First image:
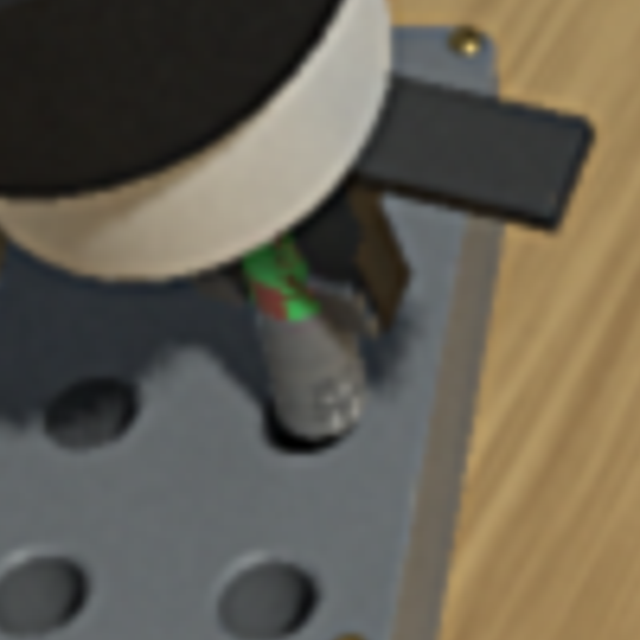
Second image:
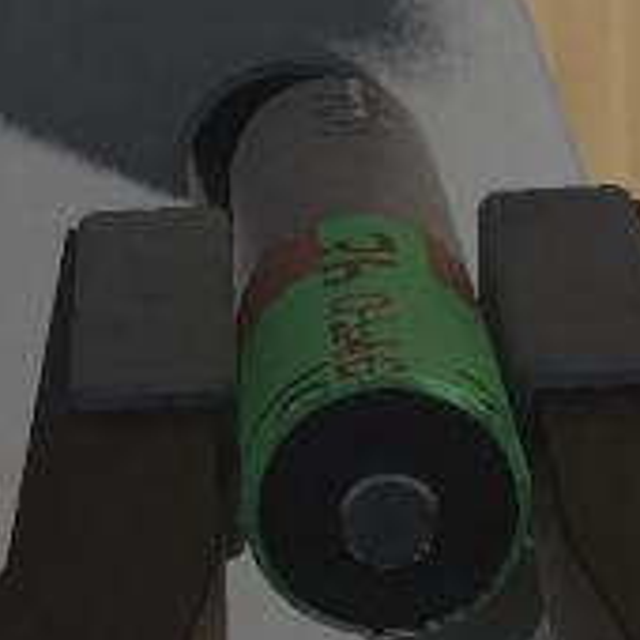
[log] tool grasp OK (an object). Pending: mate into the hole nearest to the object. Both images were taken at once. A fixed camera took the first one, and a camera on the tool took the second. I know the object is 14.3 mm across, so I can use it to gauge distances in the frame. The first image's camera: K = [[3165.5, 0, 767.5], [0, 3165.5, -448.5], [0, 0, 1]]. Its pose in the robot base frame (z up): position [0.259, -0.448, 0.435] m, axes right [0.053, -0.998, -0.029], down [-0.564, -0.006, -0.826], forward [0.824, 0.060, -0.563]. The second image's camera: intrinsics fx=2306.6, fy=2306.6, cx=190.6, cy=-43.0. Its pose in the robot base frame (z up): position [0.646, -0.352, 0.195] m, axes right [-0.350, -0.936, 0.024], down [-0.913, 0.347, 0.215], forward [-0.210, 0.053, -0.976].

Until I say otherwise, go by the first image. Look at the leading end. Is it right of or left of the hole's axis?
right
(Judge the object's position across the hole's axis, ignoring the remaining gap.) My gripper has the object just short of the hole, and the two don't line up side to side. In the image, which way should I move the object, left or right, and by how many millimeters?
Left, 2.9 mm
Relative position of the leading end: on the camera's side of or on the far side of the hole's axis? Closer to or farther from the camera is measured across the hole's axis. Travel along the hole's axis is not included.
camera's side
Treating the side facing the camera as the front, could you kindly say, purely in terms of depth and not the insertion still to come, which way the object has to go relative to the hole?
Toward the back
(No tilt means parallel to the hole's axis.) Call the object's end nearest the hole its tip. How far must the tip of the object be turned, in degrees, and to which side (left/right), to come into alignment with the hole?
2.3 degrees, left
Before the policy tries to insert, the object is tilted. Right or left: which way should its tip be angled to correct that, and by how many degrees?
Left, 2.3 degrees
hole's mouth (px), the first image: (306, 412)
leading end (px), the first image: (323, 403)
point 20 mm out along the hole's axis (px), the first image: (292, 326)
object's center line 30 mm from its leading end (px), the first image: (294, 274)
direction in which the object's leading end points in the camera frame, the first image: [0.07, 0.82, 0.57]
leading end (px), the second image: (333, 173)
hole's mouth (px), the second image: (291, 177)
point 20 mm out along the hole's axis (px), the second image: (312, 275)
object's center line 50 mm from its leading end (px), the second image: (387, 510)
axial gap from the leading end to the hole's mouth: 2.4 mm
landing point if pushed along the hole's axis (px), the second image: (330, 163)
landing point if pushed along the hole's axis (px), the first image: (324, 413)
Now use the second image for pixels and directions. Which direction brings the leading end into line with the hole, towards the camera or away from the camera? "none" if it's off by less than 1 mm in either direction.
none
